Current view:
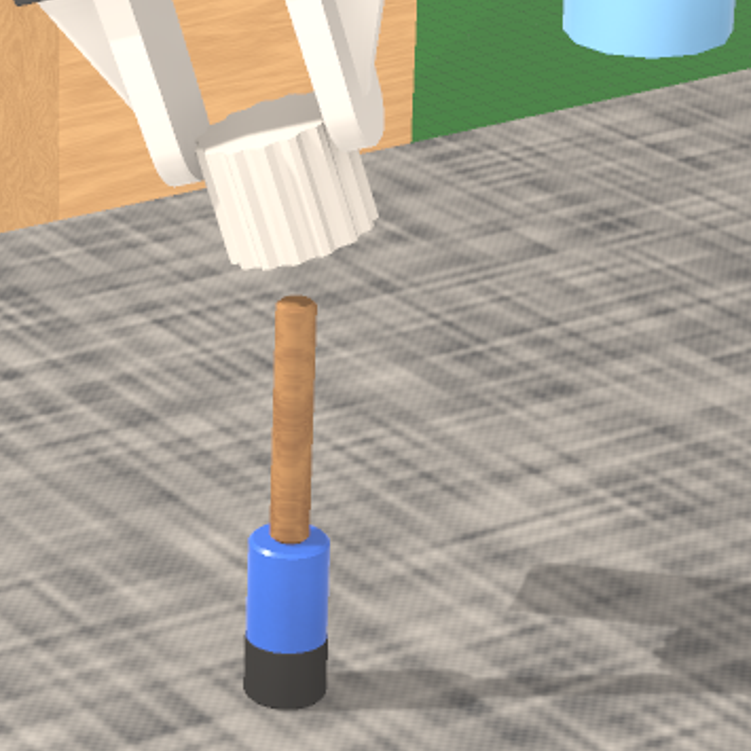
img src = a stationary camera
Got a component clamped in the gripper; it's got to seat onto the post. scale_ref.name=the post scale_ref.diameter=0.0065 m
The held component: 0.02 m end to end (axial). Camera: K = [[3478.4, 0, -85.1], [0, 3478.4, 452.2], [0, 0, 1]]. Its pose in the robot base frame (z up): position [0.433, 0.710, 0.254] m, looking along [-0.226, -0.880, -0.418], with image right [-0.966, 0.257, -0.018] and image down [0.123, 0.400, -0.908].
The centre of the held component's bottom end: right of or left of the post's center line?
Right
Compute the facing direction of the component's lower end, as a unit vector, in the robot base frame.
[-0.28, 0.14, -0.95]
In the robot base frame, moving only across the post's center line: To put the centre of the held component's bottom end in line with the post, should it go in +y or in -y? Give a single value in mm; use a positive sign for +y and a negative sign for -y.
6
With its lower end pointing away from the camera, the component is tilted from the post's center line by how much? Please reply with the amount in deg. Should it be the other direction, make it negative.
-2
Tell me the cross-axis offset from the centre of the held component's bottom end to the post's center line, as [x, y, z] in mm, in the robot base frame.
[3.3, 6.2, 0.0]
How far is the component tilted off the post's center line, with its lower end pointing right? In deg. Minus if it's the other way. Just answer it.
18
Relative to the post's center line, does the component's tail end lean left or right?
Left
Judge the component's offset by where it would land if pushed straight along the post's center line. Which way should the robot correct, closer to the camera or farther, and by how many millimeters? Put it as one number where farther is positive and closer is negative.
-7 mm
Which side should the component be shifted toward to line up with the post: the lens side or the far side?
the lens side
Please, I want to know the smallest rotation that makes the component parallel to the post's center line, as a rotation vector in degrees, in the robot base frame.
[-8, -16, 0]
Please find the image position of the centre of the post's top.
[296, 301]
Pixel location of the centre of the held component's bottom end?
[303, 237]
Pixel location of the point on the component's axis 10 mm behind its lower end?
[285, 179]
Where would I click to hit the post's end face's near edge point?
[296, 307]
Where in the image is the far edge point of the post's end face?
[296, 295]
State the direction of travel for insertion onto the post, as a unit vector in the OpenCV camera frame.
[0.02, 0.91, 0.42]
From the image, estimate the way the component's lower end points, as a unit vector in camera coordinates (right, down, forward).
[0.32, 0.88, 0.34]
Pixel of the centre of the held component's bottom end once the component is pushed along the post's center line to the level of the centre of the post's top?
[302, 284]
